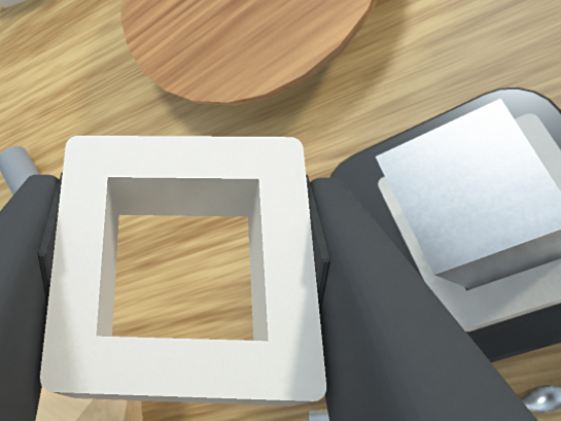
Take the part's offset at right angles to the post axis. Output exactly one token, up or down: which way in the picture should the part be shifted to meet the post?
up

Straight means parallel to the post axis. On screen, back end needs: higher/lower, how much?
Lower, 20°

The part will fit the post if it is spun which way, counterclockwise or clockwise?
counterclockwise

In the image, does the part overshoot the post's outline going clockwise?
Yes.

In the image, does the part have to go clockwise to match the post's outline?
No.

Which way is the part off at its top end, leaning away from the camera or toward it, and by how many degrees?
Toward the camera, 25°

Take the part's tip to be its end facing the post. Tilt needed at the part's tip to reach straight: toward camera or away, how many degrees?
Toward, 25°

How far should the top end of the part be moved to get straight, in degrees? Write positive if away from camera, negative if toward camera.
+25°

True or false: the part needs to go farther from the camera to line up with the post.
False

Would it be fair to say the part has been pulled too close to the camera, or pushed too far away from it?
pushed

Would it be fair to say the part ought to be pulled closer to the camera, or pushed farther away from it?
pulled
